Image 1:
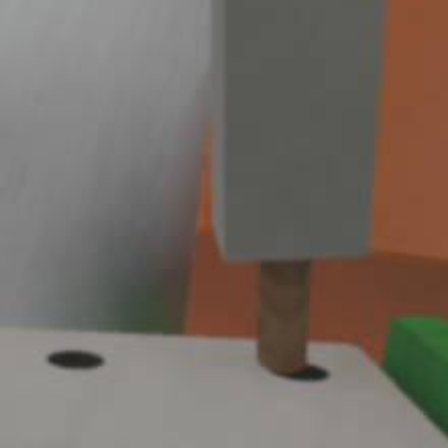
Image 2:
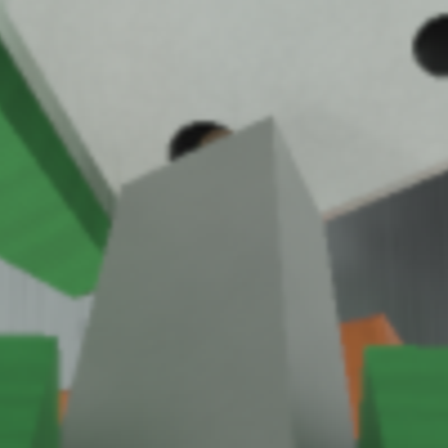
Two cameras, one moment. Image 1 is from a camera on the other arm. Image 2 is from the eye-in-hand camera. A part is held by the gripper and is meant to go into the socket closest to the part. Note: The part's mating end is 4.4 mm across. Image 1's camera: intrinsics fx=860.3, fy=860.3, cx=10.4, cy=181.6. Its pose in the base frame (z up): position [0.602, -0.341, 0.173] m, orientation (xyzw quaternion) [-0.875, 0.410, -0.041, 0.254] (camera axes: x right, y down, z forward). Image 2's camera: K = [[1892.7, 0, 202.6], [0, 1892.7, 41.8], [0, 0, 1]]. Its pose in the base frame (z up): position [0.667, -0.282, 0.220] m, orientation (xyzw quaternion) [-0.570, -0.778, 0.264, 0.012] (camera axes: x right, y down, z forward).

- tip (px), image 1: (281, 360)
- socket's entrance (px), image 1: (297, 371)
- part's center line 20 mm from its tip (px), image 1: (287, 155)
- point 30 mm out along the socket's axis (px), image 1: (319, 34)
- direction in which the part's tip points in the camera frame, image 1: [0.09, 0.92, 0.37]
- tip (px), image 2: (224, 157)
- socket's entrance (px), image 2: (203, 152)
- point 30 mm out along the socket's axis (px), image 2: (210, 392)
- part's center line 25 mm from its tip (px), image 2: (219, 255)
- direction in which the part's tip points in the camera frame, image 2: [0.02, -0.18, 0.98]
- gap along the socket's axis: 0.7 mm
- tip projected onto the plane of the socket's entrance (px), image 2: (224, 153)
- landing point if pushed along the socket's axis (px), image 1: (281, 367)

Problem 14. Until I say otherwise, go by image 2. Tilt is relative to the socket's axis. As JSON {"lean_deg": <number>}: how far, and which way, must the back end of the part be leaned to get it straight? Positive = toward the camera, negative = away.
{"lean_deg": -16}

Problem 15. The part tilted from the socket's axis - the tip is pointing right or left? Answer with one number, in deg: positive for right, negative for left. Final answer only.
1

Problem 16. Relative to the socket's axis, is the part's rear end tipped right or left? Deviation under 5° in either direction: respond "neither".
neither

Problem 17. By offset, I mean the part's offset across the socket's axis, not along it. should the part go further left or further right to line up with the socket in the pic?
further left

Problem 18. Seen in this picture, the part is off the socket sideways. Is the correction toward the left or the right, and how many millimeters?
Toward the left, 1.5 mm

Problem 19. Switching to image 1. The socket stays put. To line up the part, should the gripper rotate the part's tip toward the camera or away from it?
Rotate the tip 16° toward the camera.

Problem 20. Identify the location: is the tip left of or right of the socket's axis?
left

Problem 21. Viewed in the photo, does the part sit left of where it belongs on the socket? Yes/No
Yes
